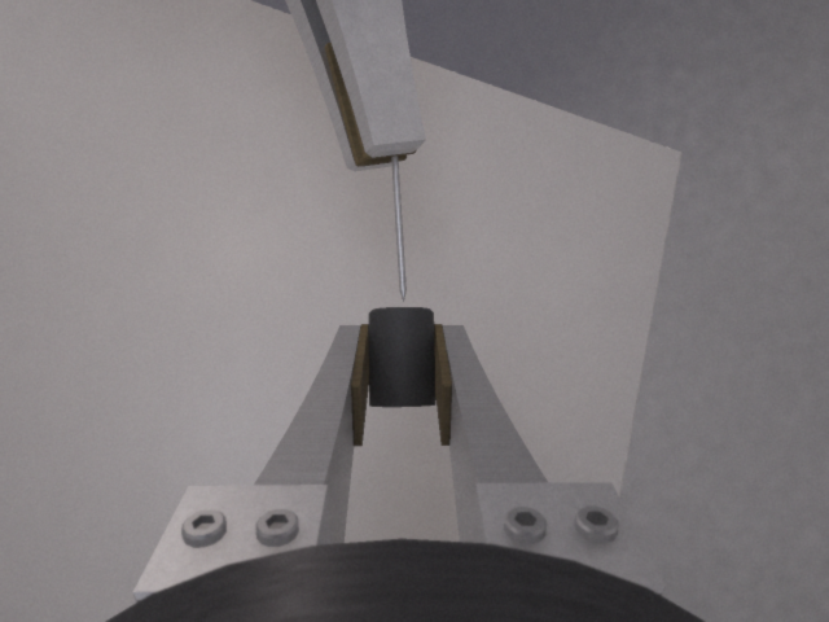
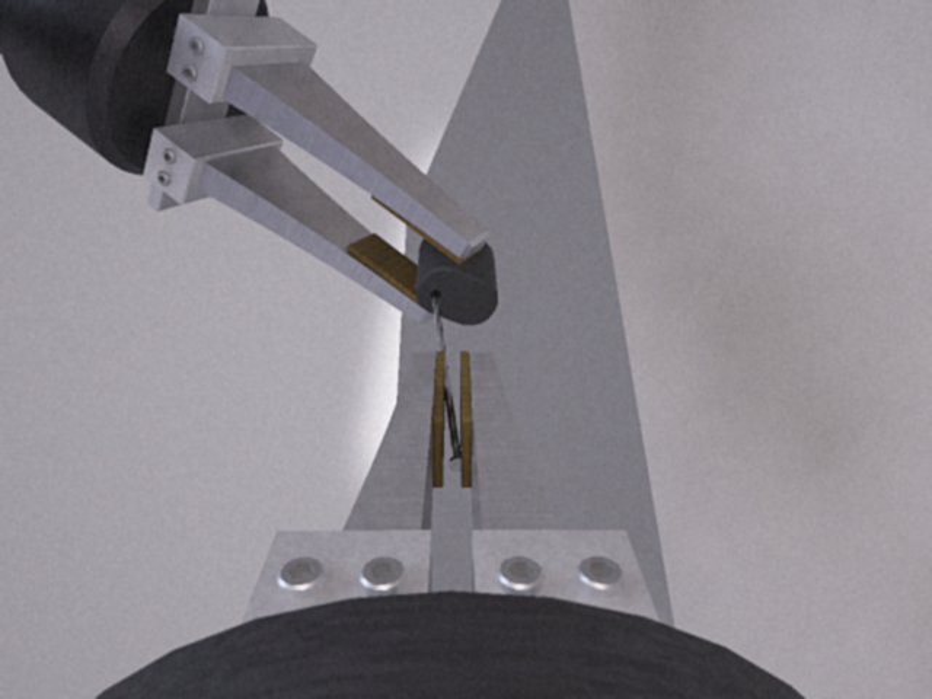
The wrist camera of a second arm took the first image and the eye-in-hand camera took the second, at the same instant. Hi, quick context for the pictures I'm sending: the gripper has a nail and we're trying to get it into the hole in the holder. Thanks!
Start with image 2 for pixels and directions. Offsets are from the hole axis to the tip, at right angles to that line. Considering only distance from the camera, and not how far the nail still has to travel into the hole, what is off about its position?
It is too close to the camera
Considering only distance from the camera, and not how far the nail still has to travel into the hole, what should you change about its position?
Move it farther from the camera
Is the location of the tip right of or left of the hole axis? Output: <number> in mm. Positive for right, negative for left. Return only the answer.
-0.3
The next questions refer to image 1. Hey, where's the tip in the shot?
(403, 300)
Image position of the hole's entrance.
(406, 308)
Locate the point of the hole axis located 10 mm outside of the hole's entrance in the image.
(406, 271)
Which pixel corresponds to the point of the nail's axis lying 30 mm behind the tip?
(396, 192)
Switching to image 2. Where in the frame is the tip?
(434, 295)
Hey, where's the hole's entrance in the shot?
(435, 294)
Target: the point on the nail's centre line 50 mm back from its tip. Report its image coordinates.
(451, 416)
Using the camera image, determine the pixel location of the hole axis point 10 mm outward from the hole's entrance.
(434, 314)
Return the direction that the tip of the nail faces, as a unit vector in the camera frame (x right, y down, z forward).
[-0.11, -0.62, 0.78]
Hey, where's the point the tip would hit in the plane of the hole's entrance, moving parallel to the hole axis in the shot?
(434, 291)
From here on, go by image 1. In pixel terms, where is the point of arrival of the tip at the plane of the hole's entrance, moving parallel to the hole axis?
(403, 308)
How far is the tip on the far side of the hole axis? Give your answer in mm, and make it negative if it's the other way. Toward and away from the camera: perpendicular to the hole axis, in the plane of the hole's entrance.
-0.7
